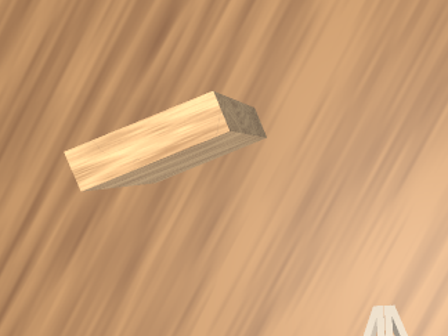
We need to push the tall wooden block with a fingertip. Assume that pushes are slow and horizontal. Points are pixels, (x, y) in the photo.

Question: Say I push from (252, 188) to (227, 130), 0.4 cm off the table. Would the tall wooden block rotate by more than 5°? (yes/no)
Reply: yes
